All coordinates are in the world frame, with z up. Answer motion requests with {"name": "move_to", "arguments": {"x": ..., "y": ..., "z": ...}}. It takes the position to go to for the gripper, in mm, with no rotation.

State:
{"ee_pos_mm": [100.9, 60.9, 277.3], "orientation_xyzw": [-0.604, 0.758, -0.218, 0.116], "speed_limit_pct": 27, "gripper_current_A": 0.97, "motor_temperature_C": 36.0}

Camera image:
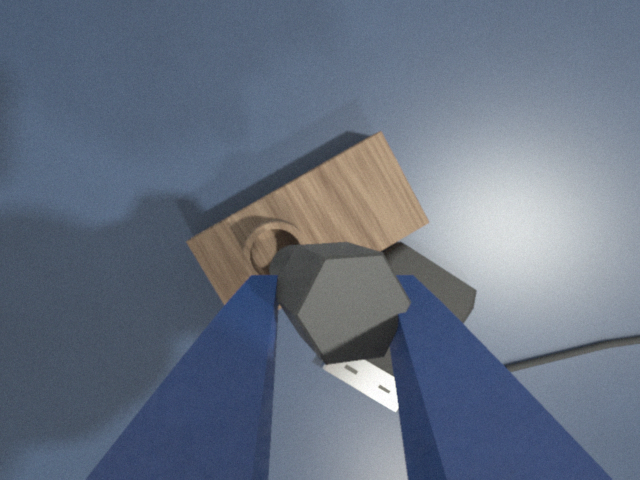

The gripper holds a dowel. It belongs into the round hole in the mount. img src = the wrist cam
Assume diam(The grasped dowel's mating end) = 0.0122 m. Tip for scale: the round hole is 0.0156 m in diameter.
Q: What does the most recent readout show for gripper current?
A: 0.97 A

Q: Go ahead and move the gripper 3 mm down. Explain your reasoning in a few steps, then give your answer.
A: Now at [100.9, 60.9, 277.3]
Move by [0.0, 0.0, -3.0]
x: 100.9 + 0.0 = 100.9
y: 60.9 + 0.0 = 60.9
z: 277.3 - 3.0 = 274.3
Final answer: {"name": "move_to", "arguments": {"x": 100.9, "y": 60.9, "z": 274.3}}
